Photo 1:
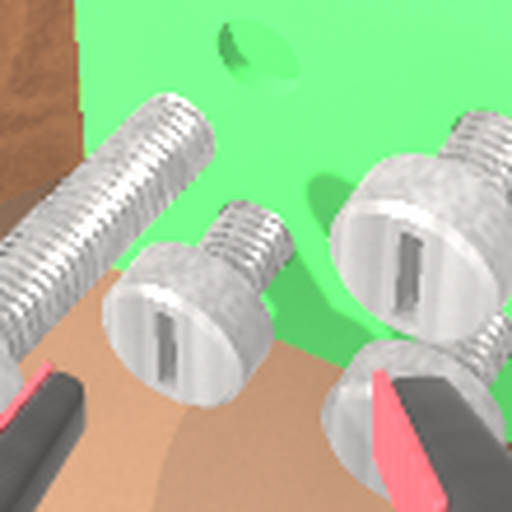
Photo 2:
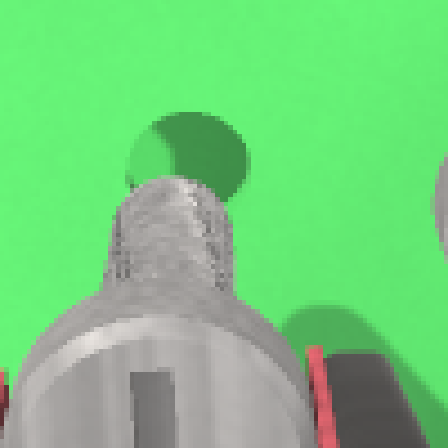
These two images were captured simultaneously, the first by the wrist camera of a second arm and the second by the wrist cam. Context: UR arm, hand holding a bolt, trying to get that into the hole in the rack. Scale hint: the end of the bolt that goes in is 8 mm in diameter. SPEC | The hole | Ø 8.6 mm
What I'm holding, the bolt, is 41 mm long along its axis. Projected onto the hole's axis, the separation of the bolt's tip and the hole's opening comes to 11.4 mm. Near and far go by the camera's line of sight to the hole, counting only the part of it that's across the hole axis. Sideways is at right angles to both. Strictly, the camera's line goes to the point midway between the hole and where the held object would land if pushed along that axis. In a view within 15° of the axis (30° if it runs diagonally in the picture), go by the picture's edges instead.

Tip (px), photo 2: (171,233)
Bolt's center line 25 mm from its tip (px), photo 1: (14,297)
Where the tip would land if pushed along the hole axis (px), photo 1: (245,52)
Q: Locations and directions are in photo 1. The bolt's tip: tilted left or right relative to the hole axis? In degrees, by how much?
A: Right, 3.7 deg
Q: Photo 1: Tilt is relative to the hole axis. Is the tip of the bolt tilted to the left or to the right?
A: The tip is tilted to the right.
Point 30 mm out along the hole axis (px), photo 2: (198,355)
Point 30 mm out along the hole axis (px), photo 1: (77,276)
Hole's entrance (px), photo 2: (189,170)
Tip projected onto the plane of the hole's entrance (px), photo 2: (170,171)
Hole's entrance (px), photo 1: (258,57)
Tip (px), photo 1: (180,130)
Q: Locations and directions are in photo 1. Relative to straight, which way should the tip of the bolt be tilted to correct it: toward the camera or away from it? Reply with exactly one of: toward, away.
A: toward
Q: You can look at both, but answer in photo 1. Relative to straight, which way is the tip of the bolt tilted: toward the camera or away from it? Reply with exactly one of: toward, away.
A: away
